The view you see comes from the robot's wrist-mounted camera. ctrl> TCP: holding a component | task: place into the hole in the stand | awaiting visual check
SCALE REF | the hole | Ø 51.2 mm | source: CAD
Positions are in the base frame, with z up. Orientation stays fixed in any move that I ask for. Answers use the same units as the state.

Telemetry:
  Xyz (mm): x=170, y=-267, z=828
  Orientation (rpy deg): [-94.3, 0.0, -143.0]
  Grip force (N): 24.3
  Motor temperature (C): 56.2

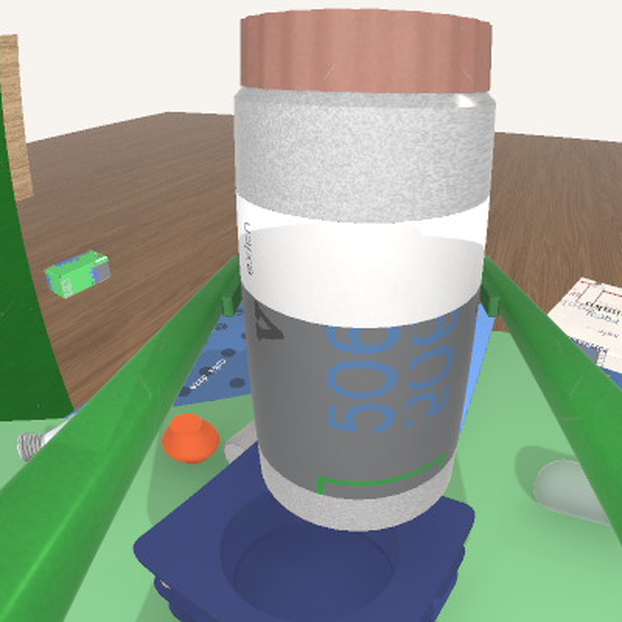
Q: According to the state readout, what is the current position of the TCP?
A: x=170, y=-267, z=828
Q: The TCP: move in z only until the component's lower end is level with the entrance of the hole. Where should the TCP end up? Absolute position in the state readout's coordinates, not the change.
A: x=170, y=-267, z=798
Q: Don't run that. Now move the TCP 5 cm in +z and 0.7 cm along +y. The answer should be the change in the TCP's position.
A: x=0, y=7, z=50
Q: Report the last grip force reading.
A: 24.3 N
